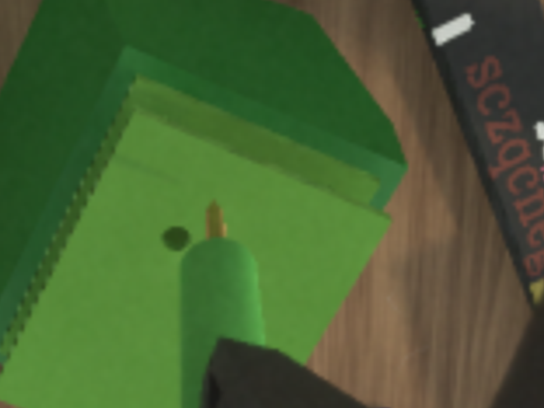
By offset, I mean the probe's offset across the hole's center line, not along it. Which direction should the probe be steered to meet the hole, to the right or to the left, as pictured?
It should be steered to the left.
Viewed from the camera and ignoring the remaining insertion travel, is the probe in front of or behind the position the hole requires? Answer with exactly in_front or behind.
in_front
